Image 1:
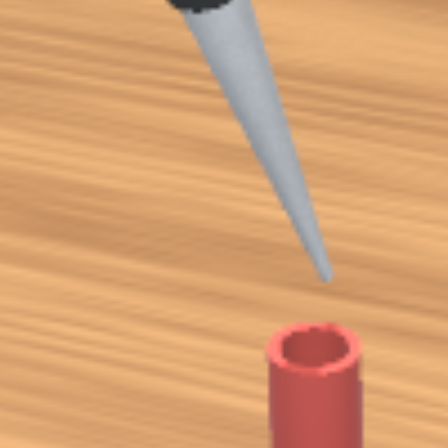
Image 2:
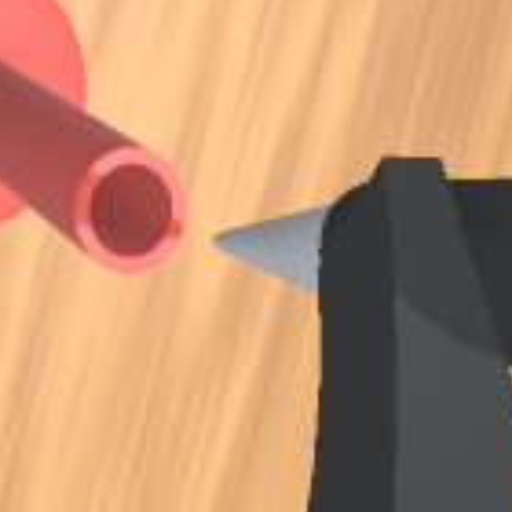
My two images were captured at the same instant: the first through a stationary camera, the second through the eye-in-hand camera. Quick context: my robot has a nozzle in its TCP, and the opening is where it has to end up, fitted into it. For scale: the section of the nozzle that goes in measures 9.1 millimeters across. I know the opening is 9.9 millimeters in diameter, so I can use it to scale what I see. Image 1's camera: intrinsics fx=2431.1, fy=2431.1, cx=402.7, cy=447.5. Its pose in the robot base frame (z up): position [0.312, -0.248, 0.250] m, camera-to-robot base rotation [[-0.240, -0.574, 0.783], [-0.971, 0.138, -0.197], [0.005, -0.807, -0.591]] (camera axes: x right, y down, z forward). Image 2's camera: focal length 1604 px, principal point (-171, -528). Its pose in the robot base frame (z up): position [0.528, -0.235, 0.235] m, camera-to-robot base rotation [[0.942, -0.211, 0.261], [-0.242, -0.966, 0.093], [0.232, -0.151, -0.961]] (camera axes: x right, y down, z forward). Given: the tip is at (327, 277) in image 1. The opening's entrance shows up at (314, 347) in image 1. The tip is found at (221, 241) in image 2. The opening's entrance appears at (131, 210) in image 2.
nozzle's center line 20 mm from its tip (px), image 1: (285, 173)
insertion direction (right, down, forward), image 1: [-0.01, 0.81, 0.59]
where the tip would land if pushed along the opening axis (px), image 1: (328, 319)
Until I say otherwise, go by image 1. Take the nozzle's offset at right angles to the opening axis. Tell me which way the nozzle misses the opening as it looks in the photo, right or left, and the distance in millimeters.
Right, 2 millimeters
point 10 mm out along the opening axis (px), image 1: (313, 286)
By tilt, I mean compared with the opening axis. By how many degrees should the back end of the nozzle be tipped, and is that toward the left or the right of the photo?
16°, toward the right.
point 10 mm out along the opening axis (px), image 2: (170, 238)
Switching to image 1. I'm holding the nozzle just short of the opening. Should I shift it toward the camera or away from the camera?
I should shift it toward the camera.
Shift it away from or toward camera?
Toward
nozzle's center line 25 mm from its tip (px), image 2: (287, 248)
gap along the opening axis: 7 mm
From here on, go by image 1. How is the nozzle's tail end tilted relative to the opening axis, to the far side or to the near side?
near side
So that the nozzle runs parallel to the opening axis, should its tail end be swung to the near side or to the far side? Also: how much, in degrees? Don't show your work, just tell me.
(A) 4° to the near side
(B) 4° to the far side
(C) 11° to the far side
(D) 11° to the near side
C
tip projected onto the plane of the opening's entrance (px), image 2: (191, 221)
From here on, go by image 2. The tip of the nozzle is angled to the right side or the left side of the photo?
It is angled to the right side.
